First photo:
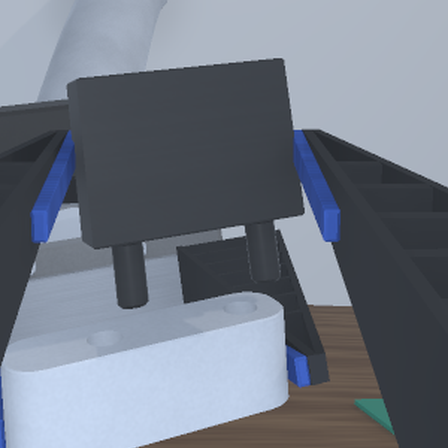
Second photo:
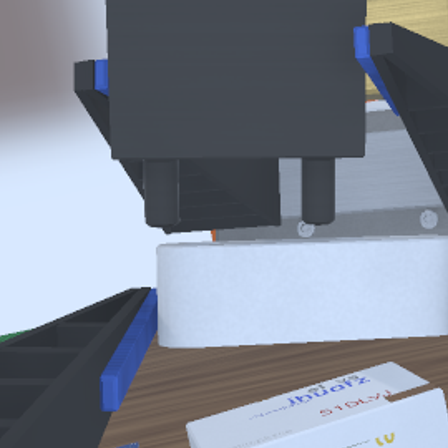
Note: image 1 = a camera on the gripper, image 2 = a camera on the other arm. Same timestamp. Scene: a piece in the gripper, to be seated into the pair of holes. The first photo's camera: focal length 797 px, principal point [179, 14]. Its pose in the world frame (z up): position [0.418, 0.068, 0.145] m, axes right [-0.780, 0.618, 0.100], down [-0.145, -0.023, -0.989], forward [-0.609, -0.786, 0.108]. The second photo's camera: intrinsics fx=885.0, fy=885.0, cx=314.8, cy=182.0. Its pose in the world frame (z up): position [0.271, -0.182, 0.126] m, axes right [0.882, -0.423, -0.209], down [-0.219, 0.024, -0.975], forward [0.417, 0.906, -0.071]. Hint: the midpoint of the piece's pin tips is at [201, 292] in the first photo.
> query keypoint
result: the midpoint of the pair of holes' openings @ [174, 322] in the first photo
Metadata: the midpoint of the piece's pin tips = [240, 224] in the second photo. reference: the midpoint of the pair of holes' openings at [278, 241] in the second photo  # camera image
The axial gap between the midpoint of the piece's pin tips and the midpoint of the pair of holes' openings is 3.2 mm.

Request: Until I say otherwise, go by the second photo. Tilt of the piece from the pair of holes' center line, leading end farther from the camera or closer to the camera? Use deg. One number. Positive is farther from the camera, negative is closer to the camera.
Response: 9

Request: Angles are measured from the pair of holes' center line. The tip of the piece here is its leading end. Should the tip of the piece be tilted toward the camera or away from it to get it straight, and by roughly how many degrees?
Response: Toward the camera, 9°

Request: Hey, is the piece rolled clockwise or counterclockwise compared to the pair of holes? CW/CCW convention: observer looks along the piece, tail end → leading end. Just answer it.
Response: clockwise

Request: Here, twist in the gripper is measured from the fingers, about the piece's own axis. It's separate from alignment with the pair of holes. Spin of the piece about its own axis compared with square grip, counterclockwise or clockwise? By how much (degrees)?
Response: counterclockwise, 17°

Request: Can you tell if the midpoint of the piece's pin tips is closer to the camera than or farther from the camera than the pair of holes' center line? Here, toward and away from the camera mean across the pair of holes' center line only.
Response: closer

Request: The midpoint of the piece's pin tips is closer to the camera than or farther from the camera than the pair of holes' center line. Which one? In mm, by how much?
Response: closer, 3.2 mm

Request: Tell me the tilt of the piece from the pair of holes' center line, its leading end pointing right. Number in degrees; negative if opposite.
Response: -1

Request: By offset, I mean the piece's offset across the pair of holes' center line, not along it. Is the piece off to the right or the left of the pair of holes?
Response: It's off to the left.
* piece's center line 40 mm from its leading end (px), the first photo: [175, 74]
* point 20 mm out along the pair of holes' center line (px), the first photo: [167, 209]
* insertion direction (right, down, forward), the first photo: [0.06, 1.00, 0.02]
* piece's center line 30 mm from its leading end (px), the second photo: [238, 39]
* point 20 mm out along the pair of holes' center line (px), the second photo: [276, 122]
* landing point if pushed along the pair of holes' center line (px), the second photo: [241, 243]
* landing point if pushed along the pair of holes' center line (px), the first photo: [202, 310]
